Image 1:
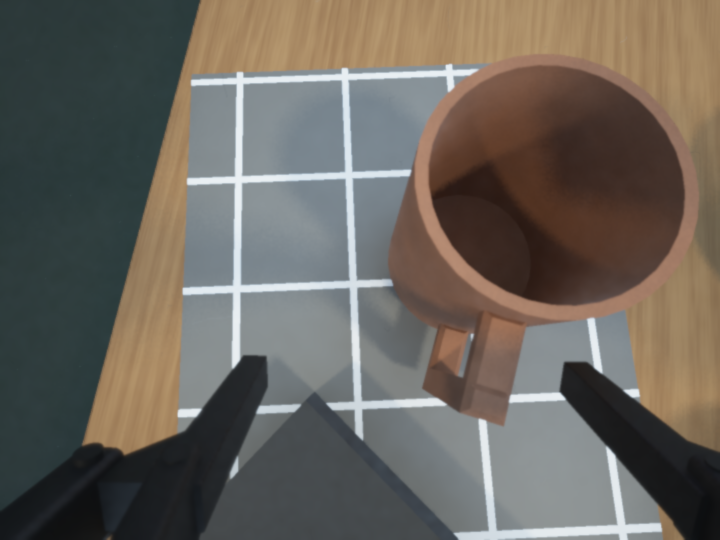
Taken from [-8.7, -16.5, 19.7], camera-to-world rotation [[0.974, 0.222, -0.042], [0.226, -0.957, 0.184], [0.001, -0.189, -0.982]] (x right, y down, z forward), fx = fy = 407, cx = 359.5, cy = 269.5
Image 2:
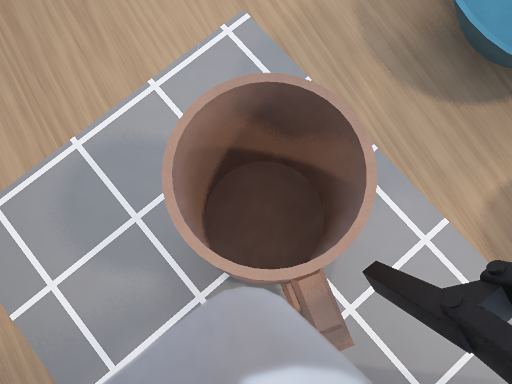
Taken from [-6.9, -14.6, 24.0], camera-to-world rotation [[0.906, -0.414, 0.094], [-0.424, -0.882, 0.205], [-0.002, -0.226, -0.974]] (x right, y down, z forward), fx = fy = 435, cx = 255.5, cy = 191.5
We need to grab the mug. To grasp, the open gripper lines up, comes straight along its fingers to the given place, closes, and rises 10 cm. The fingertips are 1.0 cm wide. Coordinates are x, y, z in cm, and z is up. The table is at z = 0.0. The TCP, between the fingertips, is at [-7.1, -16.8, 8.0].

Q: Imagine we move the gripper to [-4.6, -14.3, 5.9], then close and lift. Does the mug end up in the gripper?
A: Yes

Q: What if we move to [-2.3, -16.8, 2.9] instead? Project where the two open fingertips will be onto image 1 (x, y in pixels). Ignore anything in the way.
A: [410, 392] and [617, 396]

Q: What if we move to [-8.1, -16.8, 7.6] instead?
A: [236, 362] and [519, 368]

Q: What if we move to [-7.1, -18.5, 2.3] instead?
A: [287, 403] and [487, 407]

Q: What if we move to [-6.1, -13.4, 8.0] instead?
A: [330, 263] and [609, 269]

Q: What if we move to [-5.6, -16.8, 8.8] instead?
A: [315, 386] and [633, 392]

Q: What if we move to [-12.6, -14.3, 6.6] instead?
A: [136, 254] and [384, 259]

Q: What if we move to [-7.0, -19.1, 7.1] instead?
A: [253, 449] and [536, 455]
